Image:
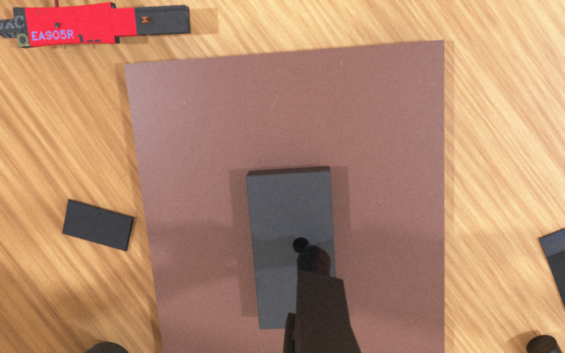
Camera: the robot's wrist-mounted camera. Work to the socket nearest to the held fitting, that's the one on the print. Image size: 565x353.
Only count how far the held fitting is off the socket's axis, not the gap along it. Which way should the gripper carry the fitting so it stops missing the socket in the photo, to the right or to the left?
It should carry it to the left.

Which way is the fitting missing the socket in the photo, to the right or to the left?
It's missing it to the right.

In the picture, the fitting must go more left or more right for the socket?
More left

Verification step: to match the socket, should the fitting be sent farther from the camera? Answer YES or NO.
NO

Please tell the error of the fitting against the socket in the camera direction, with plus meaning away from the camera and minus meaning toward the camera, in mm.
+1 mm

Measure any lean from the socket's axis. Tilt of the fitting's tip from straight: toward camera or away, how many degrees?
Toward, 10°

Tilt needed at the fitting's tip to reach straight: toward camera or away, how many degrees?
Away, 10°

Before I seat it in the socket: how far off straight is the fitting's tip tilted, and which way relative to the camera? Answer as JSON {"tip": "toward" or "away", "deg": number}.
{"tip": "toward", "deg": 10}
